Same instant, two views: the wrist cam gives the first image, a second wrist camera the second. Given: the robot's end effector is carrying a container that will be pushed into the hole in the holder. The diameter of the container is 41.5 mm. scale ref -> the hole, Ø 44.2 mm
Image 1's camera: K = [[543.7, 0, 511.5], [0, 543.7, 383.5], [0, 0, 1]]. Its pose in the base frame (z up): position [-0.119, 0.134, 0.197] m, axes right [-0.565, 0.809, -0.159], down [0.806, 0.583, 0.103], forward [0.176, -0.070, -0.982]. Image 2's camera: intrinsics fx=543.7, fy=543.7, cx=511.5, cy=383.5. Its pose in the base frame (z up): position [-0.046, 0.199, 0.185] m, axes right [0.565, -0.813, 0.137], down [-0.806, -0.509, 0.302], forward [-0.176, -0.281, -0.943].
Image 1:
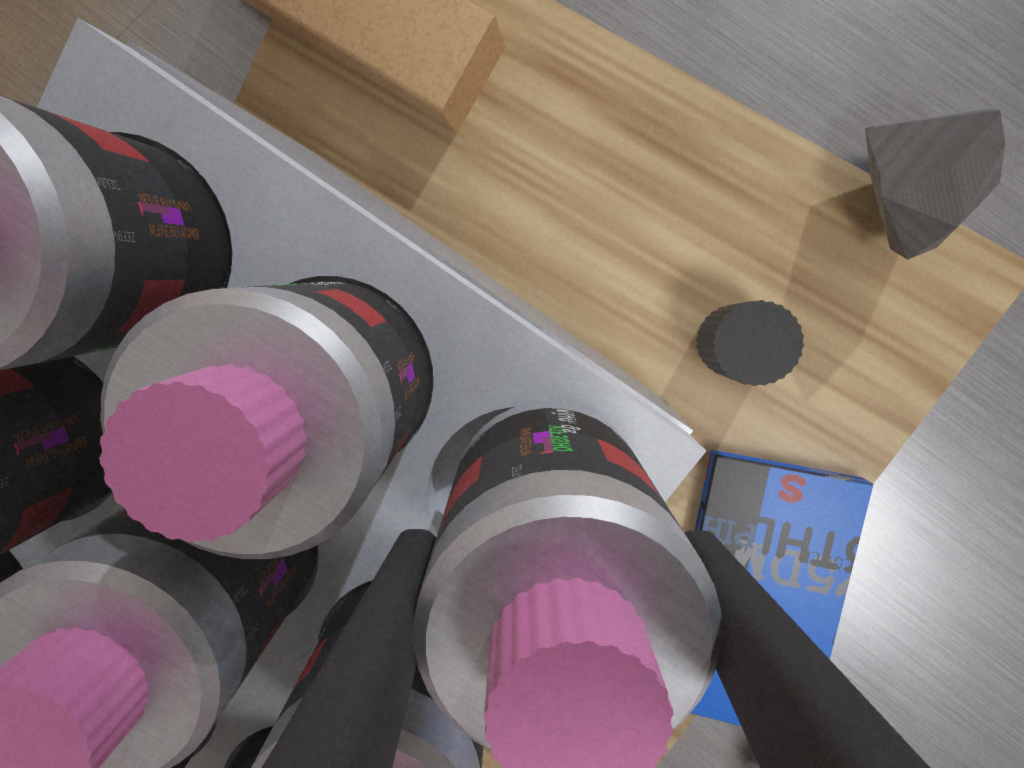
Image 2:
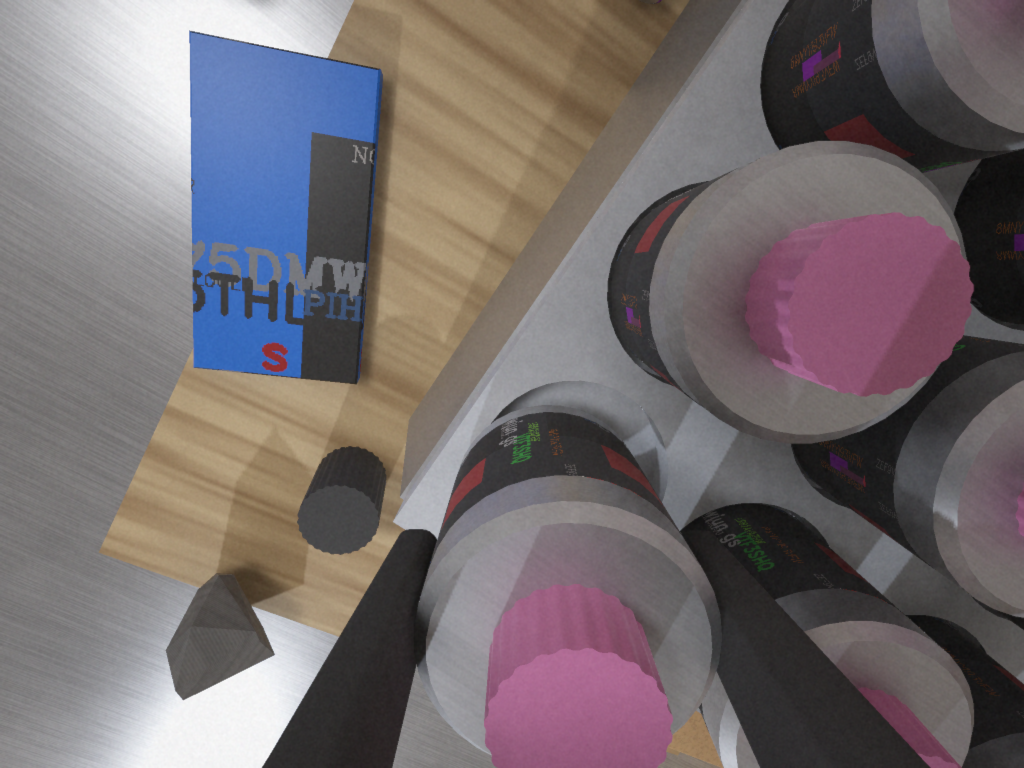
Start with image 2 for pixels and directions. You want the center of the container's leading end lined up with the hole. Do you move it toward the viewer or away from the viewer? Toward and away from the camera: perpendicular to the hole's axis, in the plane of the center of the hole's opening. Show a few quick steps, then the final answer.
Image 2: leading end at x=547, y=490, hole at x=571, y=474
Image 1: leading end at x=547, y=487, hole at x=522, y=498
Let g be the gap along the axis, d the offset away from image 2's camera, and s the offset to the right in image 2
s ≈ -6.2 mm
In image 2 it looks 2.2 mm out along the axis: 0.38 g + 0.92 d + 0.06 s = 2.2
In image 1 it looks -2.5 mm out along the axis: 0.4 g - 0.9 d + 0.16 s = -2.5
Solving: g = 1.3 mm, d = 2.3 mm
Final answer: toward

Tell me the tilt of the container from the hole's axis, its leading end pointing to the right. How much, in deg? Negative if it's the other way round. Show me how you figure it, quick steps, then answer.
Leading end at x=547, y=490
50 mm back along its center line: x=565, y=634
If it were straight, that would be at x=565, y=634
The difference has a component of 0.0 px to the right
At about 7.21 px/mm, that's 0.0 / 7.21 = 0.0 mm
Its tail end leans asin(0.0 / 50) = 0° that way
Final answer: 0

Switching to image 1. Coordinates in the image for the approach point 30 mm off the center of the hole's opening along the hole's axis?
x=523, y=568

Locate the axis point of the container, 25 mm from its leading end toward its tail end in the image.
x=554, y=540

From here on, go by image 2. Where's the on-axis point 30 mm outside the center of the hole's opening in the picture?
x=587, y=538

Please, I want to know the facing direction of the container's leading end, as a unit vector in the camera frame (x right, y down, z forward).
[0.01, -0.21, 0.98]

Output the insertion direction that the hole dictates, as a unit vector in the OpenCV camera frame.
[0.01, -0.21, 0.98]

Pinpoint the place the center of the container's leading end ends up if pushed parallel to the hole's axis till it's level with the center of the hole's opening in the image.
x=546, y=488

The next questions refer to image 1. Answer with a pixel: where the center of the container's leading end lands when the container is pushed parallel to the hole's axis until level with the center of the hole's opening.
x=546, y=485
